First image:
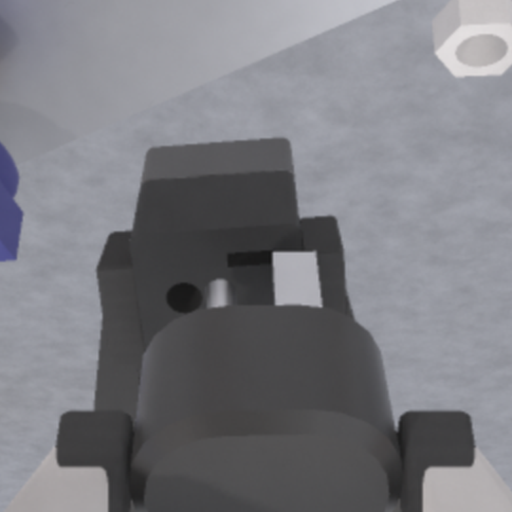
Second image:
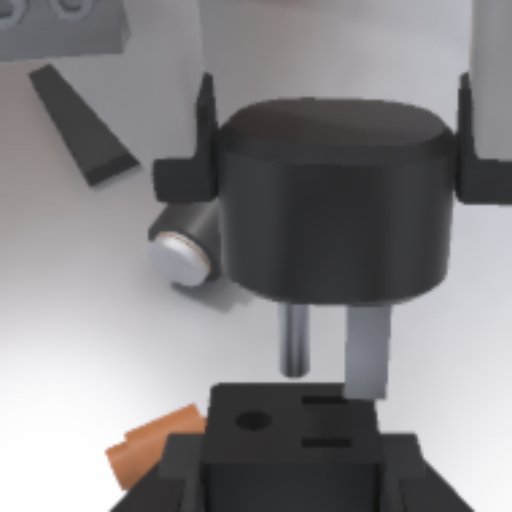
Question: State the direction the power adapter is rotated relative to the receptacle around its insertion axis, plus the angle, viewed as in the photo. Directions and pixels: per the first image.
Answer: clockwise, 4°
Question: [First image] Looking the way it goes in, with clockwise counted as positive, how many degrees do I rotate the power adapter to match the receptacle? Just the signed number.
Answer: -4
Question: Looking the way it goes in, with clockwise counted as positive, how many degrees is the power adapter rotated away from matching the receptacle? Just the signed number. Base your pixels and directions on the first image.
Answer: +4
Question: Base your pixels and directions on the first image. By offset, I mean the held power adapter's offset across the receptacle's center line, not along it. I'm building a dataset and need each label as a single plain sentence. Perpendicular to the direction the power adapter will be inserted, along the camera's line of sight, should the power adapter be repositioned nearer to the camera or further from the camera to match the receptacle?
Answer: It should be repositioned further from the camera.
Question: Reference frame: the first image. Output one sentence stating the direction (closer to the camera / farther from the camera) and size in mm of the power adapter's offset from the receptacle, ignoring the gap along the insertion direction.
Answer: The power adapter is 4.7 mm closer to the camera.
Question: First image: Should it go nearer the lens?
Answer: No
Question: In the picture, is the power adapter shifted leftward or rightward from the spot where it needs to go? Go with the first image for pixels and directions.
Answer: It's shifted rightward.
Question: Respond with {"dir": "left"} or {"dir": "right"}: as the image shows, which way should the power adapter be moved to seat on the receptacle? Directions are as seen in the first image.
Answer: {"dir": "left"}
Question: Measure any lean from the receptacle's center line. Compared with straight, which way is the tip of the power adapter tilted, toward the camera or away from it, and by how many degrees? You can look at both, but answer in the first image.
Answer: Toward the camera, 4°
